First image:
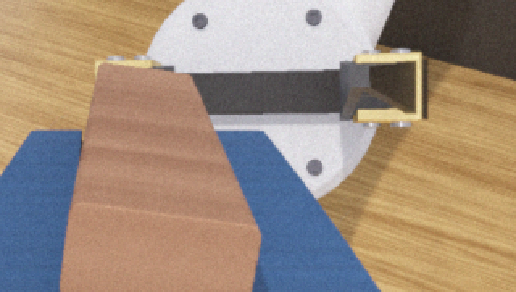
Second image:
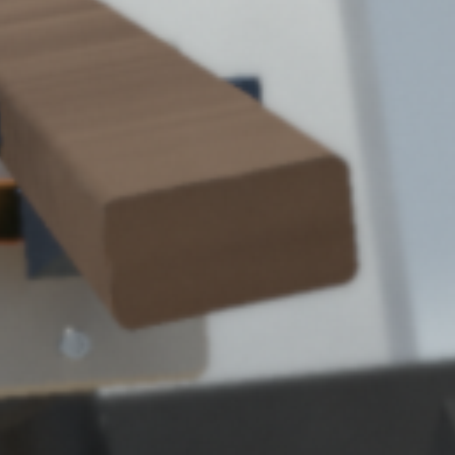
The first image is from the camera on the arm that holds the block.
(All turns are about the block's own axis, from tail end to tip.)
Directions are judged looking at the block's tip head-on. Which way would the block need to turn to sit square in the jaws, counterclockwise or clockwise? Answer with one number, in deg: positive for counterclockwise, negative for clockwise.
-8
